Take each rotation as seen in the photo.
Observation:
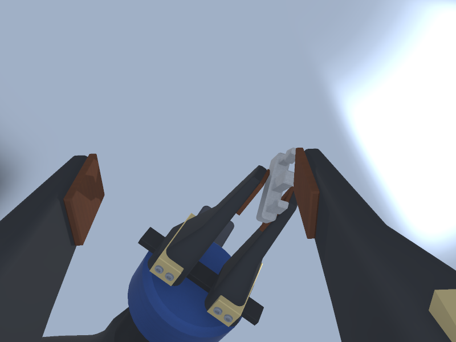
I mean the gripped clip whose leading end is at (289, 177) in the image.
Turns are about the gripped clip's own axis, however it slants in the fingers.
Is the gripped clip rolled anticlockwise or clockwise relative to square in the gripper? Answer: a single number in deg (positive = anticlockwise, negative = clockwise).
19
